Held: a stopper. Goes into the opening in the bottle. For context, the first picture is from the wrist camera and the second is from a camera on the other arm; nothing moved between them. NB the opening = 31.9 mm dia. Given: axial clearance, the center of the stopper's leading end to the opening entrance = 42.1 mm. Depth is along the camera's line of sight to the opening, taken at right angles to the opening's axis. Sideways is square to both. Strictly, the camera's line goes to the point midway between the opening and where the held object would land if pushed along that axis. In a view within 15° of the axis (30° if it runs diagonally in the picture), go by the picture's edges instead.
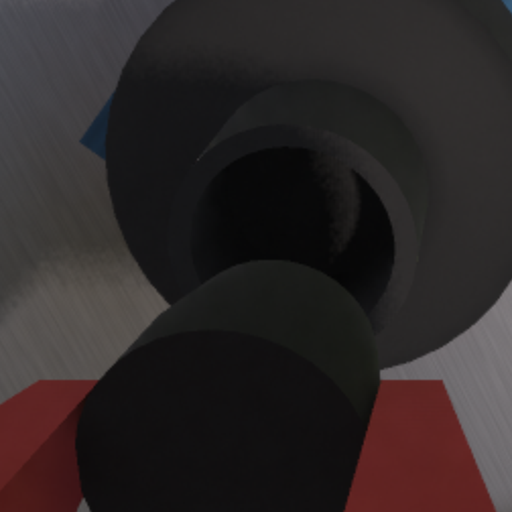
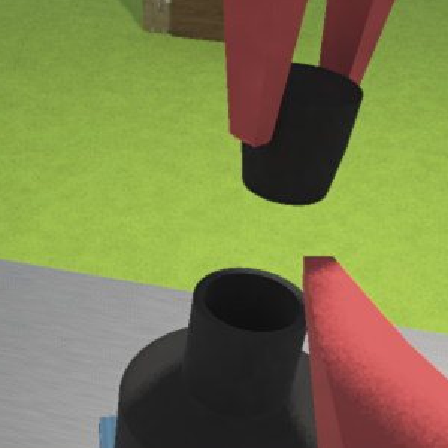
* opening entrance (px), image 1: (292, 246)
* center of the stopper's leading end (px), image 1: (278, 354)
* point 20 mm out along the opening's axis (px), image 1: (273, 290)
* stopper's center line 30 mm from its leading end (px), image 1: (227, 462)
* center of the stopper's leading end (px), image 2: (285, 183)
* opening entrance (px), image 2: (252, 301)
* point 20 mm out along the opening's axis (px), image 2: (262, 249)
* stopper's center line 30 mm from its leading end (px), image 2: (303, 88)
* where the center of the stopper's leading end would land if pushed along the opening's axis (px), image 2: (261, 297)
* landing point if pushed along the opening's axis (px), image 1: (318, 250)

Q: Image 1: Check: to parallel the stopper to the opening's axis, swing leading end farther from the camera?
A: yes

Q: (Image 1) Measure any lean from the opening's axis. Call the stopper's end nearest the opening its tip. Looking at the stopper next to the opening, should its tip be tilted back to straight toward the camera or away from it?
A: Its tip should be tilted back away from the camera.

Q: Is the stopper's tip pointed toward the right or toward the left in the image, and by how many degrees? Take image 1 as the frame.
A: Toward the right, 2°

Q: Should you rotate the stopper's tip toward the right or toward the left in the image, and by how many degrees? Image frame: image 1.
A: Toward the left, 2°

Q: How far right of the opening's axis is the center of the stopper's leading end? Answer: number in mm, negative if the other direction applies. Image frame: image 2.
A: 2.6

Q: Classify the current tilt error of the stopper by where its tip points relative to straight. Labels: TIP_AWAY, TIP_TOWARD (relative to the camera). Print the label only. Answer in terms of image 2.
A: TIP_AWAY
